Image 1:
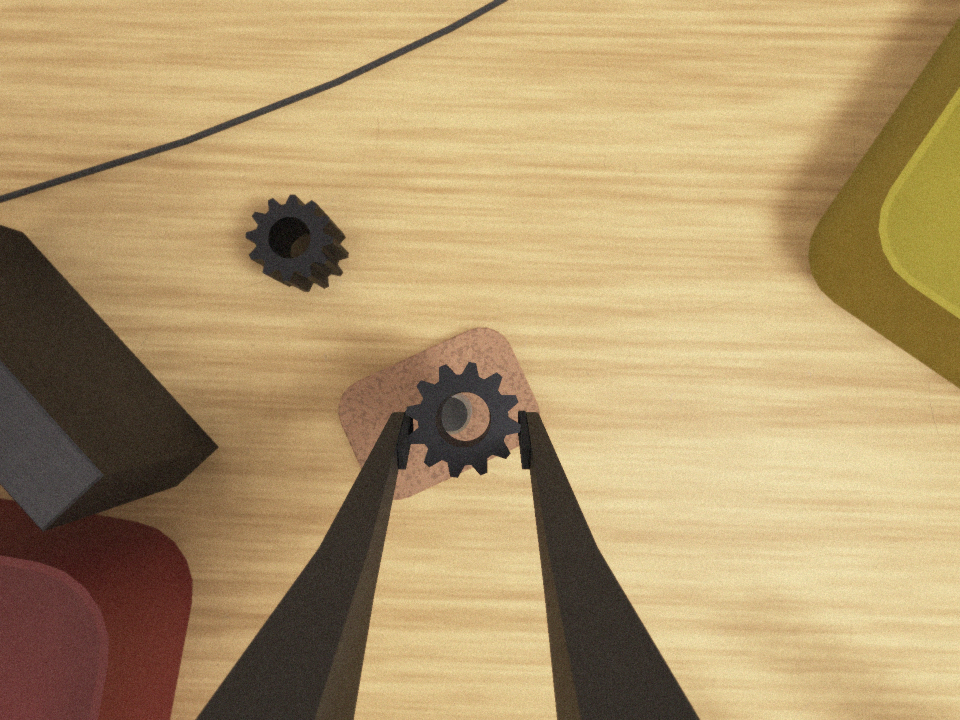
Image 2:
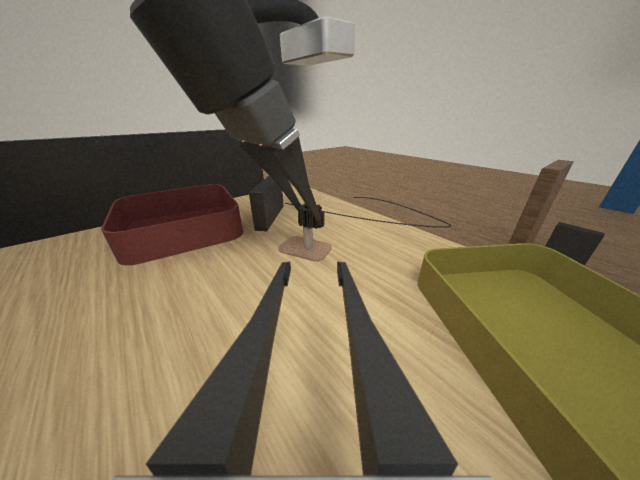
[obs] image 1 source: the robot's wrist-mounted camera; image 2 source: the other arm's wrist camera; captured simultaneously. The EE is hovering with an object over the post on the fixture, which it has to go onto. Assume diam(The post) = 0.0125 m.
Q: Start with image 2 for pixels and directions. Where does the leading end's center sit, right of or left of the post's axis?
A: Right
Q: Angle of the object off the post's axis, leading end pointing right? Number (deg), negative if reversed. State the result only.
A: -1
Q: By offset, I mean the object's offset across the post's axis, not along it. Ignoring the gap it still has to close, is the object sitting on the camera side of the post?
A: Yes
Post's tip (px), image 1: (450,414)
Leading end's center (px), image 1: (465,416)
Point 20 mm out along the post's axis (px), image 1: (446,418)
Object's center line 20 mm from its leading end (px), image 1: (463,419)
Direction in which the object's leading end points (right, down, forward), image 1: [0.00, 0.07, 1.00]
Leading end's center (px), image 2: (309,223)
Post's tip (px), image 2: (307,226)
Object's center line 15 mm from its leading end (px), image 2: (309,212)
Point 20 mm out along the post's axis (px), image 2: (307,212)
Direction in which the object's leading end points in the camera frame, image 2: [-0.02, 0.88, 0.47]
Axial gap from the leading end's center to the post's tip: 6.7 mm
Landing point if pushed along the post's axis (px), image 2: (310,227)
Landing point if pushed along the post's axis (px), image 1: (466,415)
